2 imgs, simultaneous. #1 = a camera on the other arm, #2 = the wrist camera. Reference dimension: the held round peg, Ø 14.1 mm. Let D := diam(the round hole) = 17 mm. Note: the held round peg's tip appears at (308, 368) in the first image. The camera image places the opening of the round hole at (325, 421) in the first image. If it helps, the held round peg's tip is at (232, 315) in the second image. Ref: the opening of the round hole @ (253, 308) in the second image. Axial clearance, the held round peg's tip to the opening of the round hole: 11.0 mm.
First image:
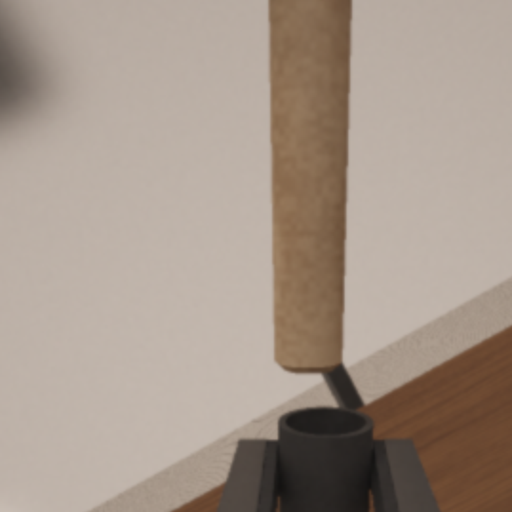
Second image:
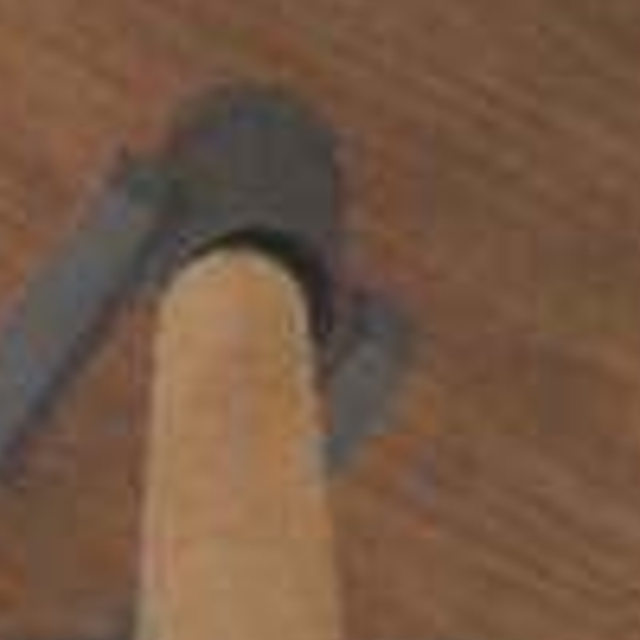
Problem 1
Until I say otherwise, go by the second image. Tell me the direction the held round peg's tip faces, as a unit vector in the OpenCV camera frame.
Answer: [0.04, -0.50, 0.86]
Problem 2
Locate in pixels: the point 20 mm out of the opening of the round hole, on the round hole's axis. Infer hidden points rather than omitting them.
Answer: (257, 383)
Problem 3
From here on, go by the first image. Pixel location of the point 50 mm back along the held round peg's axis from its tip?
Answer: (309, 92)
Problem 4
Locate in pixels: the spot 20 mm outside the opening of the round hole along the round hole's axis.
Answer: (327, 325)
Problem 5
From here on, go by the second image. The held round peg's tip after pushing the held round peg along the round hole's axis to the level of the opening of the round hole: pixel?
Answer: (231, 277)
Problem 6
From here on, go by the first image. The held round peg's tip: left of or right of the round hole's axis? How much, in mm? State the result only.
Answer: Left, 3.7 mm
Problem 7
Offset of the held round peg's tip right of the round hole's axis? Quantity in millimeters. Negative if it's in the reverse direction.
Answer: -3.7
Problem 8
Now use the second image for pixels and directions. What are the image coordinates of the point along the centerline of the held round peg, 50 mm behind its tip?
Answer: (237, 554)
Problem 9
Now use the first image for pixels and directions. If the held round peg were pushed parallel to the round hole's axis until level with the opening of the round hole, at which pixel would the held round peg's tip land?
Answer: (308, 418)
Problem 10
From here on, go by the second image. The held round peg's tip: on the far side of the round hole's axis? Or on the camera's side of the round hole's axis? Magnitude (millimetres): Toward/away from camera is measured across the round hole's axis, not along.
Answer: Camera's side, 3.4 mm
